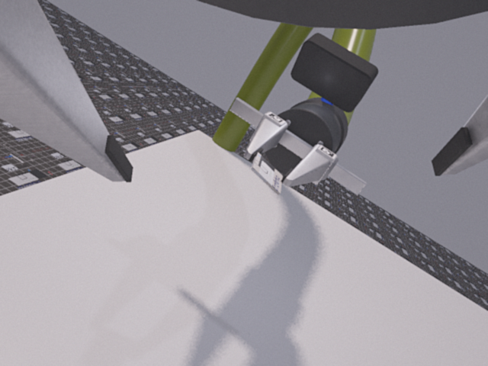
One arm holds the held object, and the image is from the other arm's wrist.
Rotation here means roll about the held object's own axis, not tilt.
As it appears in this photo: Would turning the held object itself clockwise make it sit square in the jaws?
no

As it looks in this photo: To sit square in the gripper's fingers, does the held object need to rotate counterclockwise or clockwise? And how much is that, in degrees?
14° counterclockwise

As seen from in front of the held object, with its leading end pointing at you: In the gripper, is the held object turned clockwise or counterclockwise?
clockwise

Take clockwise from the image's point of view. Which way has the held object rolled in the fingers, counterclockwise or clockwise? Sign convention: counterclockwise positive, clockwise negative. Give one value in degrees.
-14
